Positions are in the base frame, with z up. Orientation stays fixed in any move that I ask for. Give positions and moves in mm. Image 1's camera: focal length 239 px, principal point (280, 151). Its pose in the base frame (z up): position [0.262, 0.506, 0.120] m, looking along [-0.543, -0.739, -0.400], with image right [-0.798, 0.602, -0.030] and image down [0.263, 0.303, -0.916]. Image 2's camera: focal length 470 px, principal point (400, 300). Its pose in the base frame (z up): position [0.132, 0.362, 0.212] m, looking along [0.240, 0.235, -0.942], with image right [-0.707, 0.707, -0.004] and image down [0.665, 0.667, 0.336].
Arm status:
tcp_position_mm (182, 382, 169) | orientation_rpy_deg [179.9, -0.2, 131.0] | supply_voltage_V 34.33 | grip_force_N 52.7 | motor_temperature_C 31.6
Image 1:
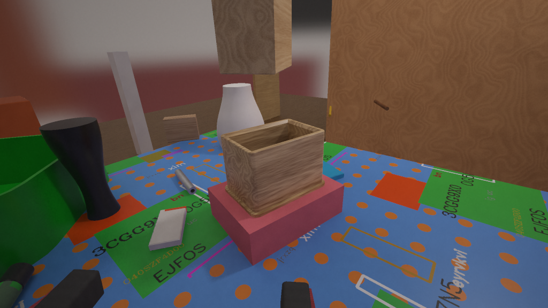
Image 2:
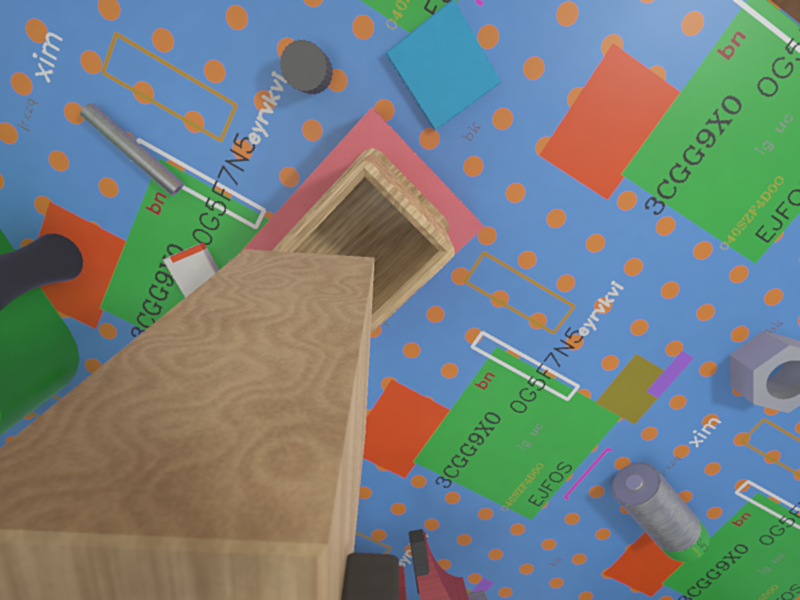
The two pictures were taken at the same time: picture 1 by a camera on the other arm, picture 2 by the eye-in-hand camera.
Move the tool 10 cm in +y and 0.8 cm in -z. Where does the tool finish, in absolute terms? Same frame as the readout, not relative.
(182, 482, 161)
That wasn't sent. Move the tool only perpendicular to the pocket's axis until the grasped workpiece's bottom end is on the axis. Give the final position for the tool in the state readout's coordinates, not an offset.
(174, 380, 169)
